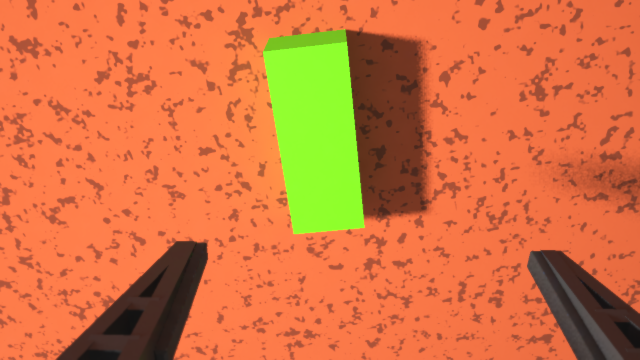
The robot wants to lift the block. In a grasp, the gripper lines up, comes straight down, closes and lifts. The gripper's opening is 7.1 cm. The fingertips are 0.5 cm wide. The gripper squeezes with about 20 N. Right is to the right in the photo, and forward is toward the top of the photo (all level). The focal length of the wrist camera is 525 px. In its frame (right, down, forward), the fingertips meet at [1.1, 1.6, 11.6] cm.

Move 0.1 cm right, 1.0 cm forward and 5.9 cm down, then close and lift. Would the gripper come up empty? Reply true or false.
true
